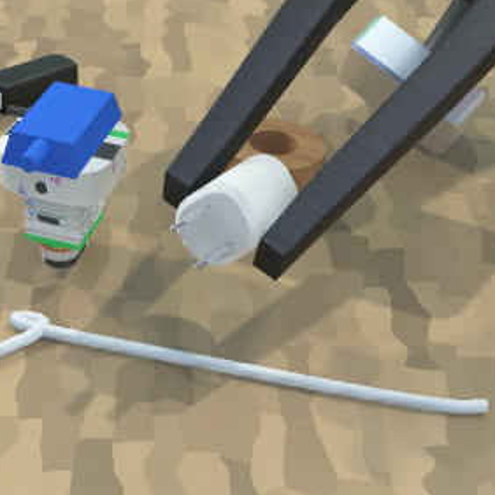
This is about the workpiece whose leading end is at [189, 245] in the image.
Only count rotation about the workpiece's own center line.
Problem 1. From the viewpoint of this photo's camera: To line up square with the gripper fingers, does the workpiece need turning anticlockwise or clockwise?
anticlockwise
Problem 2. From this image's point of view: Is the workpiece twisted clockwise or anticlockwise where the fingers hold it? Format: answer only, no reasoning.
clockwise
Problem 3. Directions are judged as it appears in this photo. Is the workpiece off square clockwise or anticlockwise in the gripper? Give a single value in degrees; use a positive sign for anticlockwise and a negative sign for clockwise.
-28
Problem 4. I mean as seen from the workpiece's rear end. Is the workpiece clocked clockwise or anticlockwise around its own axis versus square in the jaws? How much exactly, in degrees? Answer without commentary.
anticlockwise, 28°
